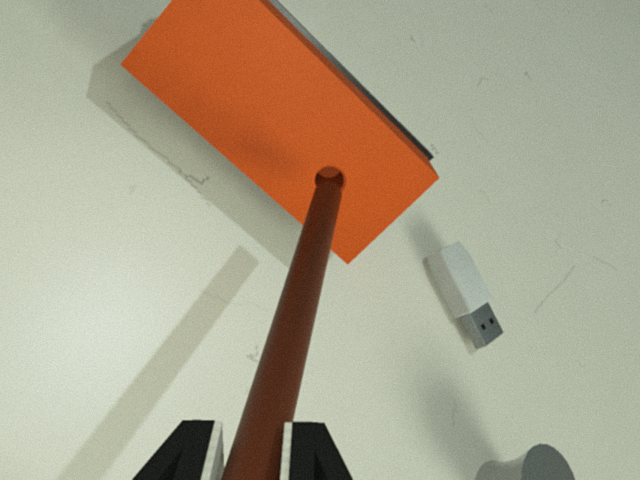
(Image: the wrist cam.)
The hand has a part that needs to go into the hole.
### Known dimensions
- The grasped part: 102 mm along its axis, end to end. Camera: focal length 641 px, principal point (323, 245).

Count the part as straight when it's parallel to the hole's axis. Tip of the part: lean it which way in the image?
Left
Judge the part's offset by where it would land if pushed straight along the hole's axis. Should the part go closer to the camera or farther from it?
Closer
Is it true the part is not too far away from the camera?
No
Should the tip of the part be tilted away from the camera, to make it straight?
Yes
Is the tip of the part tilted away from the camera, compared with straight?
No
